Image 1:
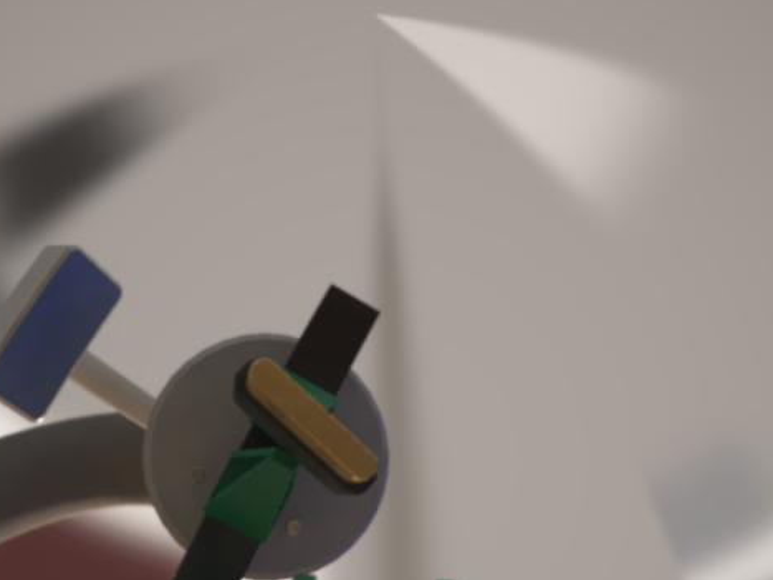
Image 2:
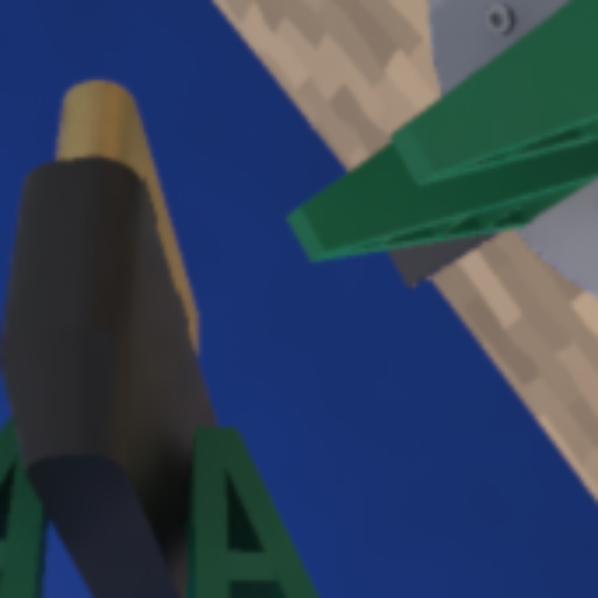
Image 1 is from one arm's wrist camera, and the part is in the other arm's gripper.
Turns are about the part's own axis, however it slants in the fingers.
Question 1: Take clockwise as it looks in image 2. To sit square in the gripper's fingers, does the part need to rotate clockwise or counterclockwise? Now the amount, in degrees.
14° clockwise

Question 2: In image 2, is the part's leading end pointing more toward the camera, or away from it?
Away
